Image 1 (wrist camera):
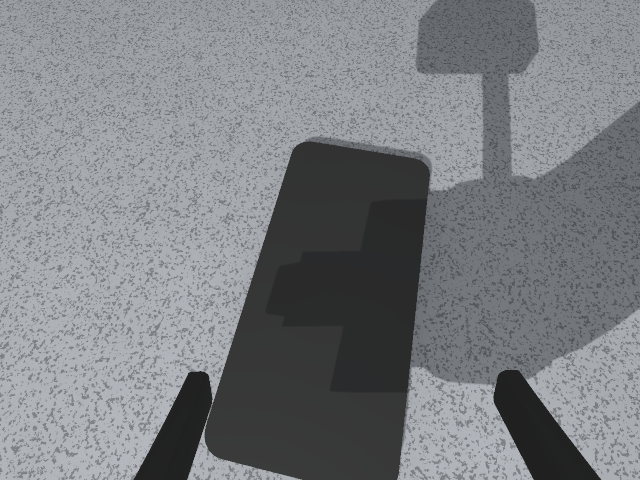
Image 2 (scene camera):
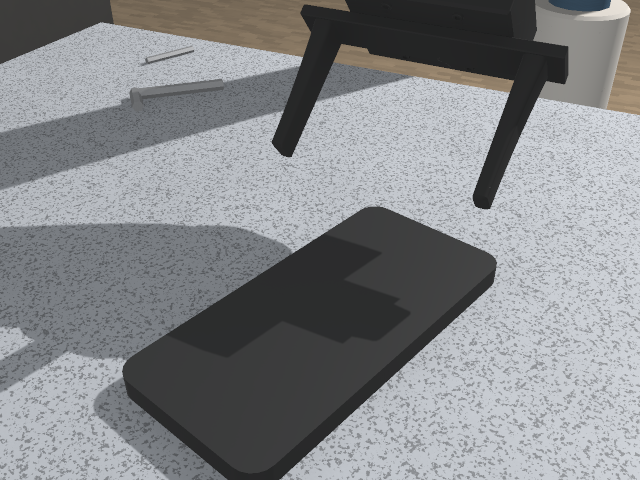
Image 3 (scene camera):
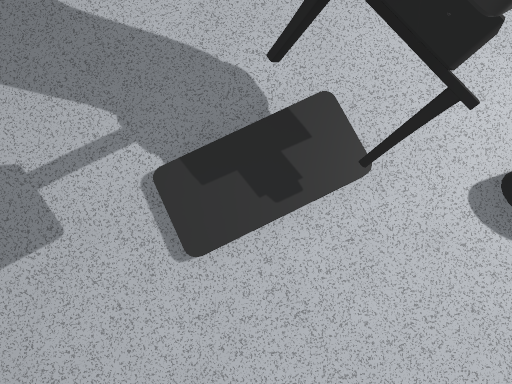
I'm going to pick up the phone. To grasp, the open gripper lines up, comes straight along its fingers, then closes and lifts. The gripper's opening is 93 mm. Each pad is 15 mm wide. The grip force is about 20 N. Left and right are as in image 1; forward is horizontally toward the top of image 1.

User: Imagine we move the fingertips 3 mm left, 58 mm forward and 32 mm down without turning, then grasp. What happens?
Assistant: The fingers miss it, and close on air.

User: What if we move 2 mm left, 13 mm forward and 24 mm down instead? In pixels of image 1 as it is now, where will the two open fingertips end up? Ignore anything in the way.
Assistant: (225, 357) and (458, 356)

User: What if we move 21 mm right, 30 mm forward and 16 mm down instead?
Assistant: (283, 311) and (515, 310)

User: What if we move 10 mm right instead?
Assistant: (242, 386) and (527, 385)

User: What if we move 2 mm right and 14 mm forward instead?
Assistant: (220, 343) and (491, 342)

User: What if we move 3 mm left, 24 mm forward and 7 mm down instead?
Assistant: (215, 319) and (465, 318)

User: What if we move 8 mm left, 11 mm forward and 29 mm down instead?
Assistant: (214, 364) and (441, 363)

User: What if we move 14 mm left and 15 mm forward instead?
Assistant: (175, 339) and (445, 337)
